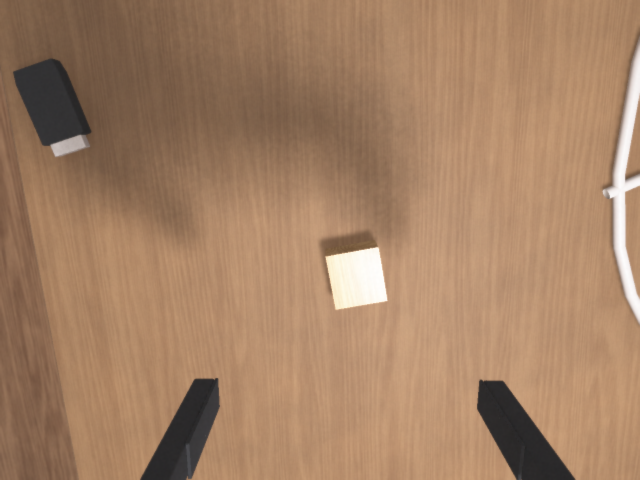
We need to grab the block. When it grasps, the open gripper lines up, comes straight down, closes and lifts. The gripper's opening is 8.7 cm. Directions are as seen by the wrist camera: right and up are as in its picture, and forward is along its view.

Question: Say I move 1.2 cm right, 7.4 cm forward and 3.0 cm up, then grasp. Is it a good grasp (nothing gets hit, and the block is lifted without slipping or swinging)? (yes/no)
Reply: no

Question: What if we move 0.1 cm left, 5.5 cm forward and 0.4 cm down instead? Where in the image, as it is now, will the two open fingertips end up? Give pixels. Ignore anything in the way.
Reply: (244, 361) and (434, 362)

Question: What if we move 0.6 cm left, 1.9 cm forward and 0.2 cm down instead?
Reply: (214, 382) and (444, 383)

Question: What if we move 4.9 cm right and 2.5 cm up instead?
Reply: (364, 318) and (623, 319)

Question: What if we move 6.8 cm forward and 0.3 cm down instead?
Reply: (250, 349) and (428, 350)

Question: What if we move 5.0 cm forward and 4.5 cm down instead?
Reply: (244, 454) and (437, 455)

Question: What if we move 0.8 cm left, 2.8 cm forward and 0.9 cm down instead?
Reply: (215, 390) and (433, 392)

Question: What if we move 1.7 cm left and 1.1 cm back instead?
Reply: (158, 404) and (436, 406)

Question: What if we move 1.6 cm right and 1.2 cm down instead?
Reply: (267, 428) and (526, 430)
